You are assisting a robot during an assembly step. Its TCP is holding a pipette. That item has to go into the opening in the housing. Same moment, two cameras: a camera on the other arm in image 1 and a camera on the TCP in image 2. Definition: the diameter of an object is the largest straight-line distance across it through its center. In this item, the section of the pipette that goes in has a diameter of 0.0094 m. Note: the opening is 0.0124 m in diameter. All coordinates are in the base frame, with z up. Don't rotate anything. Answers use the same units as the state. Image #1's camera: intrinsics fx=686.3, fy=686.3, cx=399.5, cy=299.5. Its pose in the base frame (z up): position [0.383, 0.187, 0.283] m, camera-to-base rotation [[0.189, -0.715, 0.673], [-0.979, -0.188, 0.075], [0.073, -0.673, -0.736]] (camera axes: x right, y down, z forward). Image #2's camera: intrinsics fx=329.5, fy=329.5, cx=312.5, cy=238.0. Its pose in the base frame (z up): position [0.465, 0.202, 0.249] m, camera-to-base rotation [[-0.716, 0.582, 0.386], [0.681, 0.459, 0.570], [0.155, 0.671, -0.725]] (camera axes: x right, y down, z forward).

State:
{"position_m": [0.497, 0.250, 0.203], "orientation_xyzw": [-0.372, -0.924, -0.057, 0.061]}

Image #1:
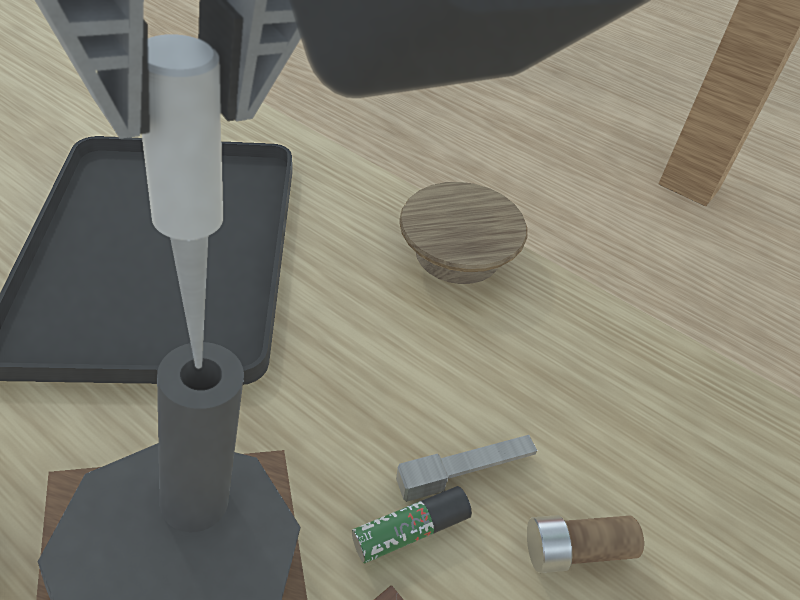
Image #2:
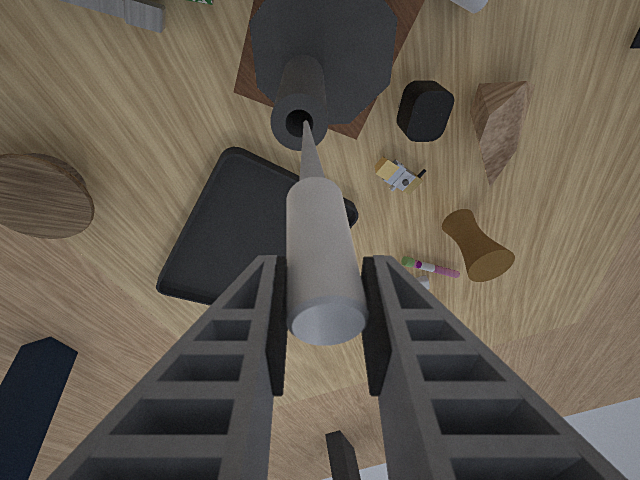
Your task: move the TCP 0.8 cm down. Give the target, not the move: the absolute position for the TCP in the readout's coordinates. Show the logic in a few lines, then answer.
Now at [0.497, 0.250, 0.203]
Move by [0.000, 0.000, -0.008]
x: 0.497 + 0.000 = 0.497
y: 0.250 + 0.000 = 0.250
z: 0.203 - 0.008 = 0.195
Answer: [0.497, 0.250, 0.195]
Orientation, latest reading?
[-0.372, -0.924, -0.057, 0.061]
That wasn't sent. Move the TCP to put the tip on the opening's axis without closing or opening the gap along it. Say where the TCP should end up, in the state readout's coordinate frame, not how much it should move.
[0.502, 0.251, 0.203]
